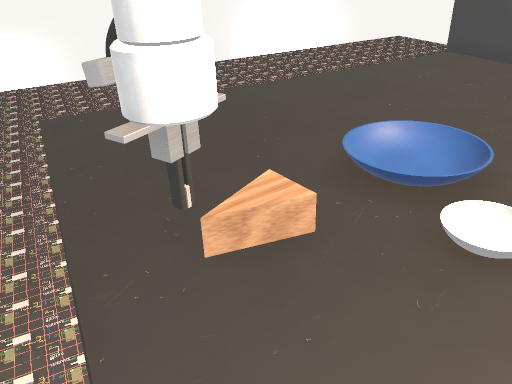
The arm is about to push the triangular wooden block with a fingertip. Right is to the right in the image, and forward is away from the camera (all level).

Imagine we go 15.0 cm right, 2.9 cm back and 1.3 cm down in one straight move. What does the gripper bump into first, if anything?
The triangular wooden block
